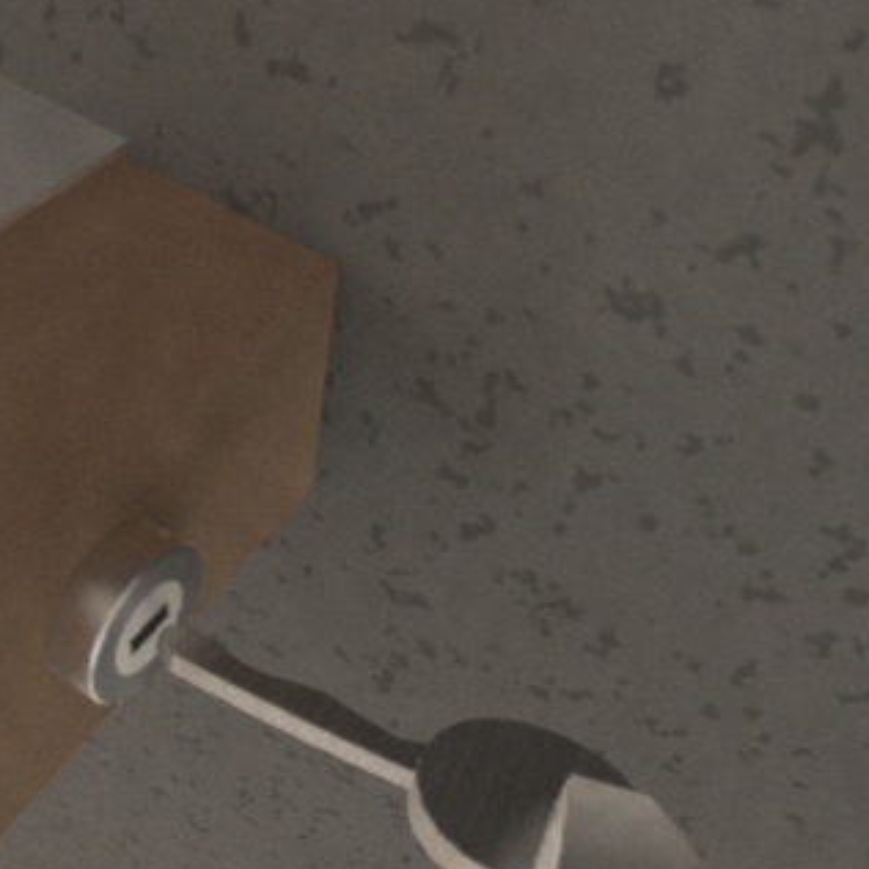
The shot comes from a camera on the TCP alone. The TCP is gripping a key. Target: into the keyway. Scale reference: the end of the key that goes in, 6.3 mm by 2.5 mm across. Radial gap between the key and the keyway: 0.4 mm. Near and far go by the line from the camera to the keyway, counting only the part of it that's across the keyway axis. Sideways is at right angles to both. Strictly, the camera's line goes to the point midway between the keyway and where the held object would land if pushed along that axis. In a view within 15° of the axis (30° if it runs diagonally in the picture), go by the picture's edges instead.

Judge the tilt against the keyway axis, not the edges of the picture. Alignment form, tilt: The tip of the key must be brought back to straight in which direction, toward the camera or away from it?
The tip must be brought back 5° away from the camera.

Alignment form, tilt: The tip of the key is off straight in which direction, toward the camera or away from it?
The tip is off straight by 5° toward the camera.

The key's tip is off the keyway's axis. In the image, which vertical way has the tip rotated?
Down

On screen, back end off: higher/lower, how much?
Higher, 5°
